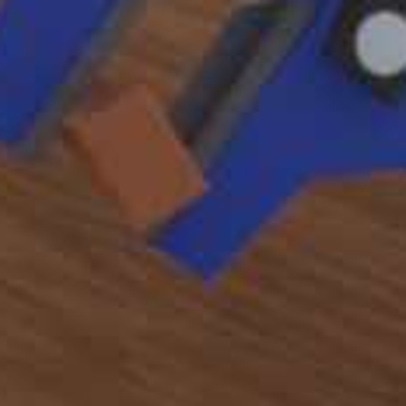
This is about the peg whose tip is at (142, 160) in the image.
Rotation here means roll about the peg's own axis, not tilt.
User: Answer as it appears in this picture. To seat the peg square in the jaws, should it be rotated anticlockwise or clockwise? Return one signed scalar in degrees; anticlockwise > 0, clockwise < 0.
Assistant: 23
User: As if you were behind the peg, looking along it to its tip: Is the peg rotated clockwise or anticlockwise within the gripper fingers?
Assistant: Anticlockwise
